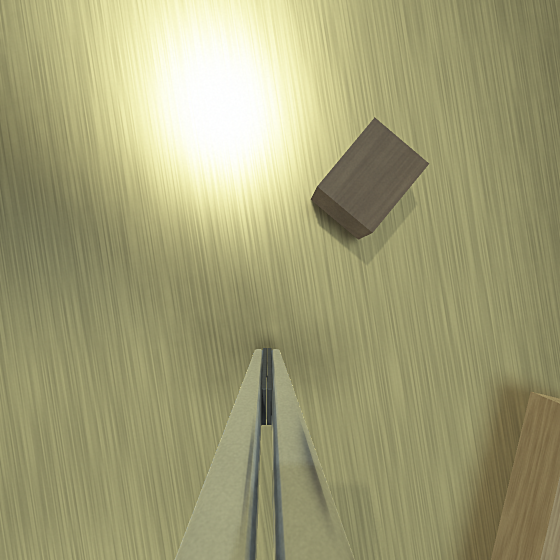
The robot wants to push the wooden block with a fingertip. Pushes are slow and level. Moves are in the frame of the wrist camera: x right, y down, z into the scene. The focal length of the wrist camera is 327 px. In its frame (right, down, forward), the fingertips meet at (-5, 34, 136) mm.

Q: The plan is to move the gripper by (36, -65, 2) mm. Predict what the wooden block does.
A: It slides along with almost no turn.

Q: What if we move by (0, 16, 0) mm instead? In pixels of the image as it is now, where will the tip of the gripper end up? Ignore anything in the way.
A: (267, 401)

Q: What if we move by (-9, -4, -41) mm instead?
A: (232, 384)

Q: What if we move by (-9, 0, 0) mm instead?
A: (244, 362)
